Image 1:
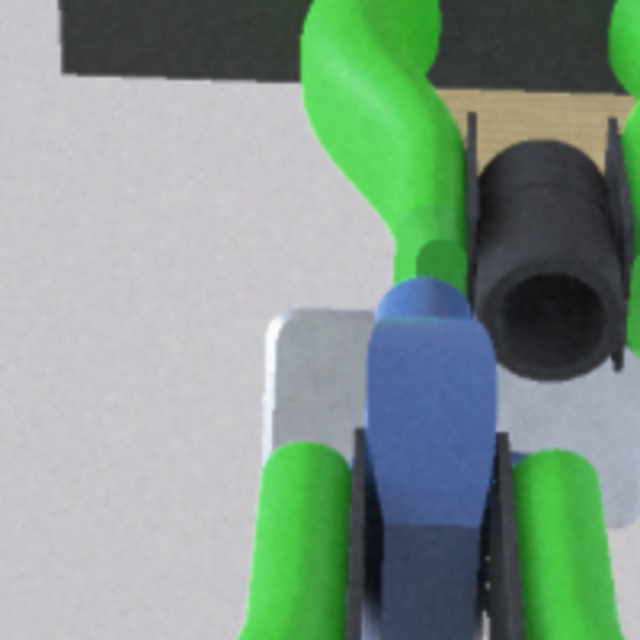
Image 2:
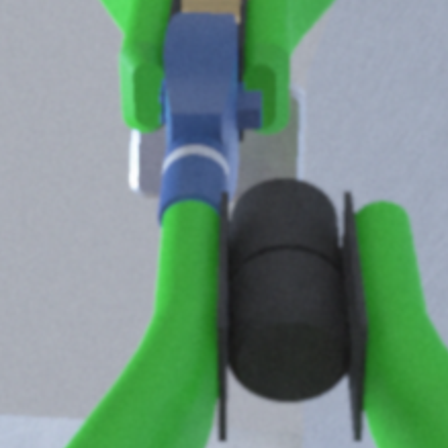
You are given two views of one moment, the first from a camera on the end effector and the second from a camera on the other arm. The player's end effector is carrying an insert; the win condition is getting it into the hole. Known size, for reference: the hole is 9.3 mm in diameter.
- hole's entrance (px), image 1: (551, 320)
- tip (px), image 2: (191, 219)
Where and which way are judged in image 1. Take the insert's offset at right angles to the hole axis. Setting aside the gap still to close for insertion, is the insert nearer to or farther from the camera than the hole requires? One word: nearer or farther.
nearer
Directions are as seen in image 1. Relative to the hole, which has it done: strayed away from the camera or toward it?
toward
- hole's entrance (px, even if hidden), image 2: (283, 220)
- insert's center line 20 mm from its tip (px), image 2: (200, 125)
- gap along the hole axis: 1 mm
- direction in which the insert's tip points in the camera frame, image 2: [-0.02, 0.50, -0.87]
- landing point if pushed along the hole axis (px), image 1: (423, 312)
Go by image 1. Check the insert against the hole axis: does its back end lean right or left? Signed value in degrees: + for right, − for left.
1.2
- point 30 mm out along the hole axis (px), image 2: (278, 90)
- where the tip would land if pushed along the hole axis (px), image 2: (191, 222)
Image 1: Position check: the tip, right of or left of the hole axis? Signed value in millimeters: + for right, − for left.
-11
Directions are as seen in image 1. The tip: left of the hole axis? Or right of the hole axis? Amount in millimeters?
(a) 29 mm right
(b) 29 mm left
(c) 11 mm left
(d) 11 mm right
c
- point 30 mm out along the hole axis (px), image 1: (569, 533)
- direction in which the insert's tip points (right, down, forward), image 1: [0.03, -0.45, 0.89]
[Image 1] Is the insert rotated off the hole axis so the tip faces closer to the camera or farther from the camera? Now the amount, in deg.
1.8° closer
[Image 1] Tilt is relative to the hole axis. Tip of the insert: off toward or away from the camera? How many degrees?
Toward, 1.8°
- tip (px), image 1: (423, 316)
